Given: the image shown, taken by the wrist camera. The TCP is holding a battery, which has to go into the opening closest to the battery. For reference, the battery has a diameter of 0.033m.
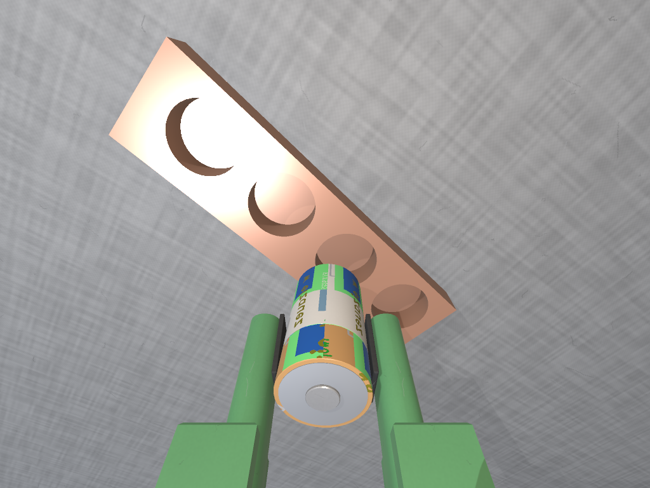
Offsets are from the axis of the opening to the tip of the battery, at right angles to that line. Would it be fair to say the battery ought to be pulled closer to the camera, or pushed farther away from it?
pulled

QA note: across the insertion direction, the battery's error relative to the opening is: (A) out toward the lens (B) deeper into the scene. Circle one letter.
B

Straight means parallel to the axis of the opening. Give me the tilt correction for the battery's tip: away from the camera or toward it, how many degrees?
Toward the camera, 3°

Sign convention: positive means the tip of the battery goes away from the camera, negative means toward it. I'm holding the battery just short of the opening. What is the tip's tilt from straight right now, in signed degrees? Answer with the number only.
3

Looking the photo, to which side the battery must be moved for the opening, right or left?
Right

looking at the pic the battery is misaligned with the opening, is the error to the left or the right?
to the left

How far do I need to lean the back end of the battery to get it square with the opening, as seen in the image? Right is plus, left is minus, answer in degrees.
2°
